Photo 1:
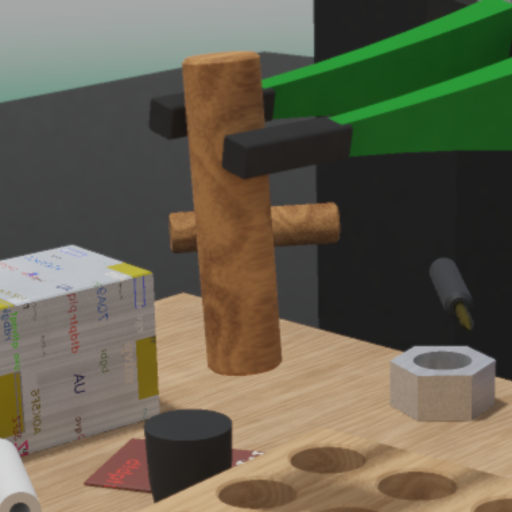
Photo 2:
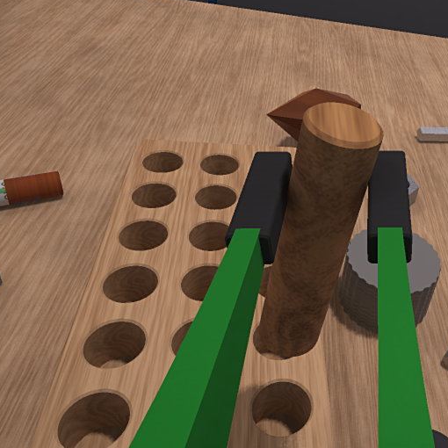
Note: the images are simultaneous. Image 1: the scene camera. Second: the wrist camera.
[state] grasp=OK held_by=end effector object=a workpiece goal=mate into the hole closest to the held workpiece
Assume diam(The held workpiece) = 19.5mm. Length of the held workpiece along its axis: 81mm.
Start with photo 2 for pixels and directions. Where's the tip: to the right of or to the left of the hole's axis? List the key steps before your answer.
Tip at [288, 332], hole at [282, 406]
Gap along the axis ≈ 36.7 mm
Pushed straight in, it lands at [280, 396]
Its miss has a component of 2.6 px to the left
Scale that way ≈ 2.79 px/mm
Offset = 2.6 / 2.79 = 0.9 mm
=> left
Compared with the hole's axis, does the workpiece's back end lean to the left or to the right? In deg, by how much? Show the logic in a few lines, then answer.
Tip at [288, 332]
50 mm back along its center line: [319, 218]
If it were straight, that would be at [303, 214]
The difference has a component of 16.3 px to the right
At about 3.75 px/mm, that's 16.3 / 3.75 = 4.3 mm
Its back end leans asin(4.3 / 50) = 5° that way, so its tip points to the left
=> right, 5°
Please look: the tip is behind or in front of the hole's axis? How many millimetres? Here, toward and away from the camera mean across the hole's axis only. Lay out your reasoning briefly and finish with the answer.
Photo 2: tip at [288, 332], hole at [282, 406]
Photo 1: tip at [245, 367], hole at [257, 491]
Let g be the gap along the axis, d the offset away from photo 2's camera, and s the offset to the right in photo 2
s ≈ -0.9 mm
In photo 2 it looks 22.0 mm out along the axis: 0.51 g + 0.86 d = 22.0
In photo 1 it looks 32.5 mm out along the axis: 0.92 g - 0.26 d + 0.3 s = 32.5
Solving: g = 36.7 mm, d = 3.8 mm
=> behind, 3.8 mm
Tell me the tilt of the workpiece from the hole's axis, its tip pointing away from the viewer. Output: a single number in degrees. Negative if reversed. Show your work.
If it were straight, the workpiece would be seen about 38° from end-on
It's seen about 37° from end-on
Its back end leans 38 - 37 = 1° toward the viewer, so its tip points away from the viewer
=> 1
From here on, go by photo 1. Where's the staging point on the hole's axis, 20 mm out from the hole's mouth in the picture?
[255, 422]
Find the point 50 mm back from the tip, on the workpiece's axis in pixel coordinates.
[230, 177]
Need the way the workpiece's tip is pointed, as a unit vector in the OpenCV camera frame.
[0.09, 0.96, 0.25]
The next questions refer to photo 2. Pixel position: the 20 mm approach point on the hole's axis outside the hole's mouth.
[286, 373]
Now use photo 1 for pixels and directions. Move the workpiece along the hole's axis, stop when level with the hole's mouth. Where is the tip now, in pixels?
[249, 496]
